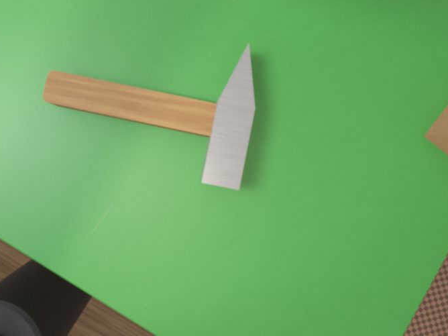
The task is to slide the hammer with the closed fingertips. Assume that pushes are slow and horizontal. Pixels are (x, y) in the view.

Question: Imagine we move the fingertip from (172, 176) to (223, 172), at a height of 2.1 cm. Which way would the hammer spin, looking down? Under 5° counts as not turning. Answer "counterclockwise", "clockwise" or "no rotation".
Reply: counterclockwise
